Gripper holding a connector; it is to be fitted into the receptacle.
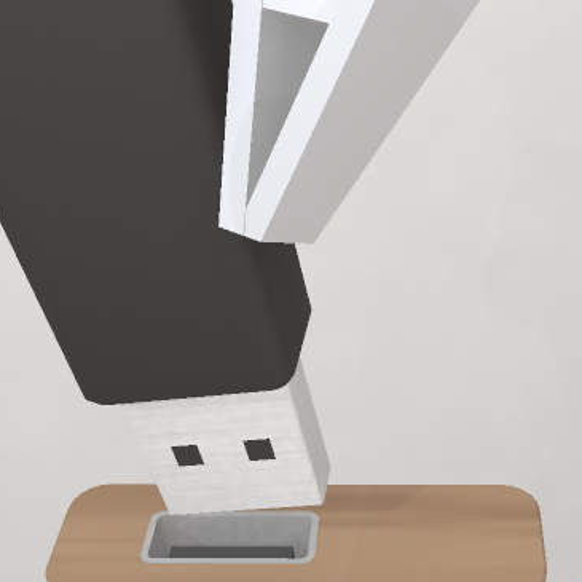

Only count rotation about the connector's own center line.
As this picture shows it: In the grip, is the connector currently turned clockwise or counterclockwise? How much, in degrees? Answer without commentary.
32 degrees counterclockwise
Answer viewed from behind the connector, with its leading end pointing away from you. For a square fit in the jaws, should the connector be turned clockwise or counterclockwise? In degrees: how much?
32 degrees clockwise
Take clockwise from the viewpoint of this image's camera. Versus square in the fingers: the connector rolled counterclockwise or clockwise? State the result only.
Counterclockwise
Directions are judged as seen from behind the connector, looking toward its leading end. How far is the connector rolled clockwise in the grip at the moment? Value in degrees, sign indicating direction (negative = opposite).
-32
